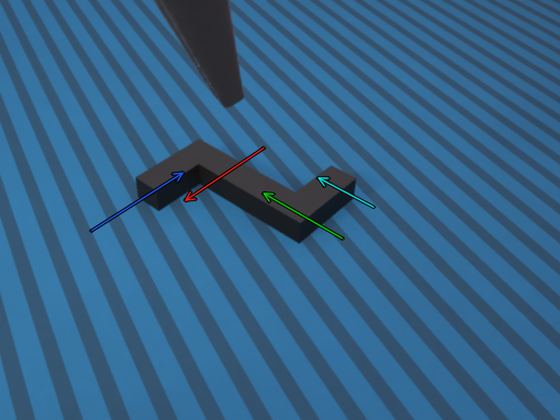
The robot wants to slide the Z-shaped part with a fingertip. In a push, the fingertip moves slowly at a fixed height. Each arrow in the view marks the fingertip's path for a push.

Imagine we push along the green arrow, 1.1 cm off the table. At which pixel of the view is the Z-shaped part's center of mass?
(245, 188)

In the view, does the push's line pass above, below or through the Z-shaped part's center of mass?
Through it

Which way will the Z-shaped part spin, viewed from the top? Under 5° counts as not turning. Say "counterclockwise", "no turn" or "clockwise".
no turn
